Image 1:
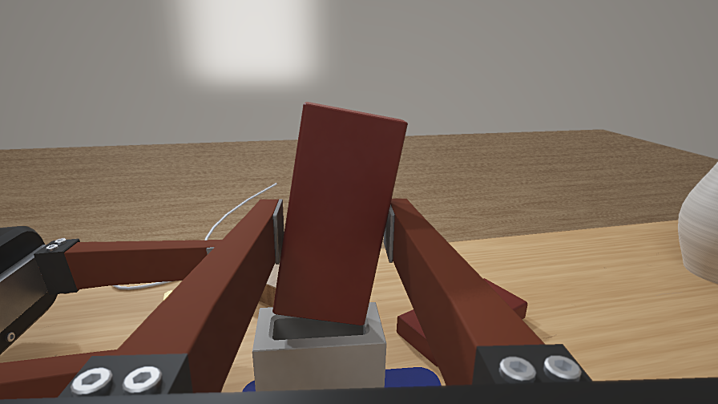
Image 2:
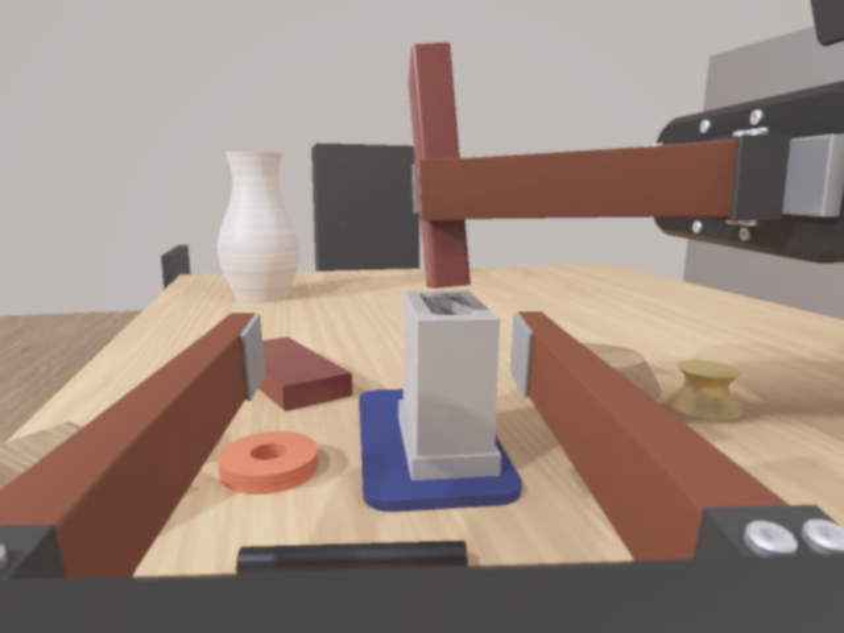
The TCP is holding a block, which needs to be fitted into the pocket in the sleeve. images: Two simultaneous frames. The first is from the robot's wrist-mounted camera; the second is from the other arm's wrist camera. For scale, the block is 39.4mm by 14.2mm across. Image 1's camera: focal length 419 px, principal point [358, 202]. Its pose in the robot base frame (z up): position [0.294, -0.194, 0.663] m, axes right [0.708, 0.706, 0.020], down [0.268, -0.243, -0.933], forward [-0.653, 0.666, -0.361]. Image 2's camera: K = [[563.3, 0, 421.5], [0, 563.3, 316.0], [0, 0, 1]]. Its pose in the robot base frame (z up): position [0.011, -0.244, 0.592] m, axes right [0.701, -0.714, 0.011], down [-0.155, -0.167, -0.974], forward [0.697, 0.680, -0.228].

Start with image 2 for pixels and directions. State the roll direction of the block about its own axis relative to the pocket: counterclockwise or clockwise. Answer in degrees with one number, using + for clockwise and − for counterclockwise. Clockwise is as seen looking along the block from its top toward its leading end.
3

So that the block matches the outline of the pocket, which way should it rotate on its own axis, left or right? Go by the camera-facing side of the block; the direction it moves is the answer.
Right

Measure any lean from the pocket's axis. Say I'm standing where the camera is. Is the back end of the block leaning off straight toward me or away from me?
Away

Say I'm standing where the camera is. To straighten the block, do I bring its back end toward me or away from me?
Toward

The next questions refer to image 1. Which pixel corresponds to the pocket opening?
[319, 324]

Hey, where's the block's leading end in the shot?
[319, 311]

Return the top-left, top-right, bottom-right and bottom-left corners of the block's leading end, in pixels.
[276, 298], [361, 309], [363, 325], [272, 314]

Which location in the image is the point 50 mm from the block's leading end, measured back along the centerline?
[339, 202]

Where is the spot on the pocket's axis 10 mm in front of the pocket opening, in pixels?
[319, 304]

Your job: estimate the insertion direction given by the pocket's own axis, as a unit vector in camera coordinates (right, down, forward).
[-0.02, 0.93, 0.36]

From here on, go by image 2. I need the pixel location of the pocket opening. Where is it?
[446, 302]

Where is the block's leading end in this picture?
[447, 286]

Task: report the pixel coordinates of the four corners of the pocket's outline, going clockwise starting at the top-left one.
[421, 293], [456, 293], [475, 313], [435, 314]

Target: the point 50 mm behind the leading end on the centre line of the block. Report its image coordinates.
[435, 159]

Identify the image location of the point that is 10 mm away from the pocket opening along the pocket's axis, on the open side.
[447, 278]

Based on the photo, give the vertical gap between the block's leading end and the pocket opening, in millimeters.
6 mm

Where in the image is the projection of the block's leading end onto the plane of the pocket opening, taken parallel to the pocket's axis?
[446, 302]

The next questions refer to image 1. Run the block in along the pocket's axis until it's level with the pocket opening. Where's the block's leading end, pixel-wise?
[319, 324]
